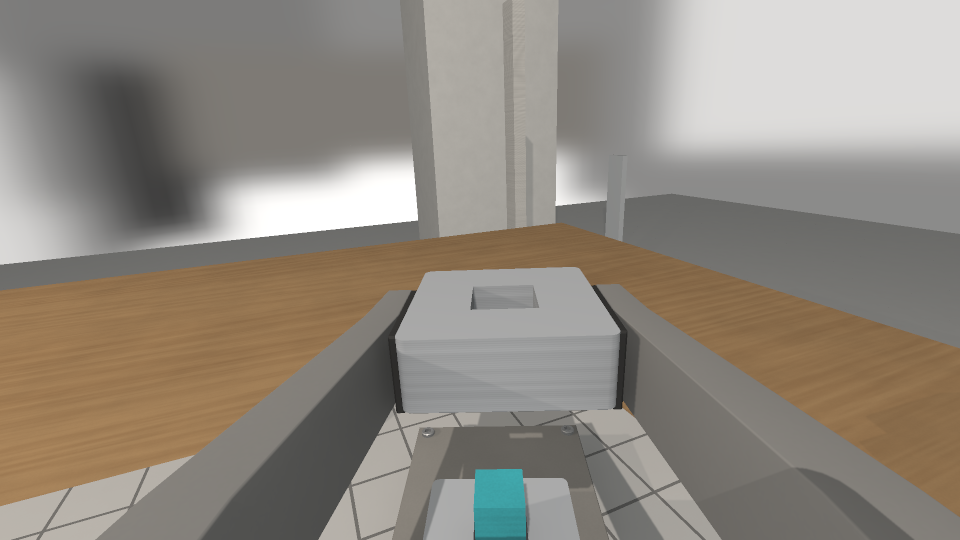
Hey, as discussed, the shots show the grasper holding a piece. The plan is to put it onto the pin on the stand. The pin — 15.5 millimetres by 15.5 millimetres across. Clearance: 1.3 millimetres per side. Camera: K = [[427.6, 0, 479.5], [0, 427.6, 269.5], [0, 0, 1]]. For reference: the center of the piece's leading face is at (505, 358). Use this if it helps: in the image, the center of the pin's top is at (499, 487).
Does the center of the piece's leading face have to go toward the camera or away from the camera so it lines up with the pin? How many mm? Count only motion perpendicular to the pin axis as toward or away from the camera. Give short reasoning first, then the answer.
Lower end at (505, 358), pin at (499, 487)
Gap along the axis ≈ 43.0 mm
Pushed straight on, it lands at (508, 476)
Its miss has a component of 11.4 px away from the camera
Scale that way ≈ 2.41 px/mm
Offset = 11.4 / 2.41 = 4.7 mm
Answer: Toward, 4.7 mm
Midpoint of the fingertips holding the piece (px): (503, 319)
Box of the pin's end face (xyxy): [473, 468, 525, 508]
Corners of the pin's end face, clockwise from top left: (475, 469), (522, 468), (525, 507), (473, 508)
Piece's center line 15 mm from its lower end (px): (504, 311)
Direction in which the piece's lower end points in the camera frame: [0.04, 0.95, 0.30]
